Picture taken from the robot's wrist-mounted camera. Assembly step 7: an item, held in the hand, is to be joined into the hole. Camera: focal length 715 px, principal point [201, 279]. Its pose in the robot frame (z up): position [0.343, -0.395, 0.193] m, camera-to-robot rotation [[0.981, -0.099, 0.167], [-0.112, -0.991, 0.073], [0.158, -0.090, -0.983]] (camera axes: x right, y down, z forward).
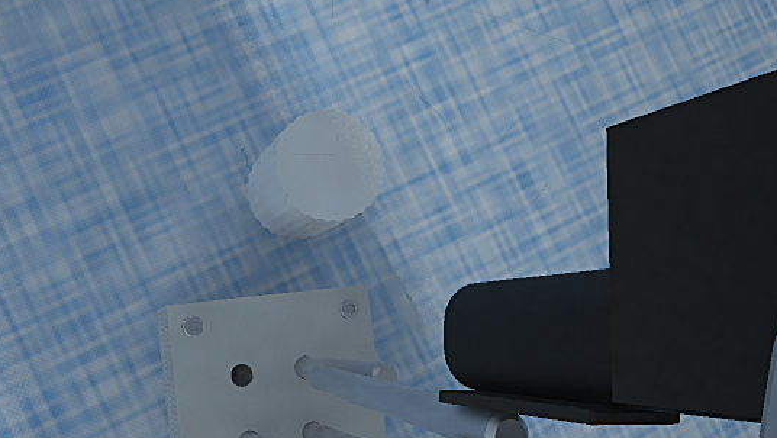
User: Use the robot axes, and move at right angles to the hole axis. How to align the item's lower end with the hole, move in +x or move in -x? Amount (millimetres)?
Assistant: 9.9 mm -x
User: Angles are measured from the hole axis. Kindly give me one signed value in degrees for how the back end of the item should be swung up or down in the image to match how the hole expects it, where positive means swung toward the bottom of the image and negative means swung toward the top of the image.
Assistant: -2.8°
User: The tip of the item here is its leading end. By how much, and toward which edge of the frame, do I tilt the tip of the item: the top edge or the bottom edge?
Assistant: 2.8° toward the bottom edge
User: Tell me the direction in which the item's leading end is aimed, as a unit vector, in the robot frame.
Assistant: [0.02, 0.05, -1.00]
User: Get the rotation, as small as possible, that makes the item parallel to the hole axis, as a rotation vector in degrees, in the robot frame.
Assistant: [-3, 1, 0]
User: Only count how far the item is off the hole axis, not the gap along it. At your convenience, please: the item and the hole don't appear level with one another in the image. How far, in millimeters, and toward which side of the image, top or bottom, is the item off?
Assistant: Toward the top, 0.7 mm
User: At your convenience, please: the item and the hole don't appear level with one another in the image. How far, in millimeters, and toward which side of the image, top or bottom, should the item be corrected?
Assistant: Toward the bottom, 0.7 mm
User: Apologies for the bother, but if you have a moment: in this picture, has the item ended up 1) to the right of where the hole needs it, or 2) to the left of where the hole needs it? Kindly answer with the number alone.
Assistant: 1
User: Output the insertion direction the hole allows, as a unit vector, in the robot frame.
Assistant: [0.00, 0.00, -1.00]
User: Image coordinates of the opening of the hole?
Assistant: [242, 375]
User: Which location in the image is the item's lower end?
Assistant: [319, 377]
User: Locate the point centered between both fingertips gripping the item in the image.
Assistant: [474, 423]
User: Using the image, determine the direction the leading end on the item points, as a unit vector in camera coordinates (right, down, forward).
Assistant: [-0.14, 0.04, 0.99]
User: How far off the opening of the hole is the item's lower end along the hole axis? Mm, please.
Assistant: Unclear when looking along the axis: about 19 to 37 mm. A side view would settle it.
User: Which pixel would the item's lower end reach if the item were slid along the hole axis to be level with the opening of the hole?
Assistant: [282, 372]
